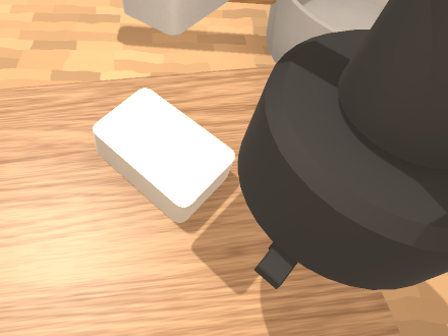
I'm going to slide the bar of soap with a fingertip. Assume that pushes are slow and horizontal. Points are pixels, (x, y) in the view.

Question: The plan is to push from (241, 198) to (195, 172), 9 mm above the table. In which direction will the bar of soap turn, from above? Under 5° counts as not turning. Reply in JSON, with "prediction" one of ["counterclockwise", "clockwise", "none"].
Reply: {"prediction": "none"}
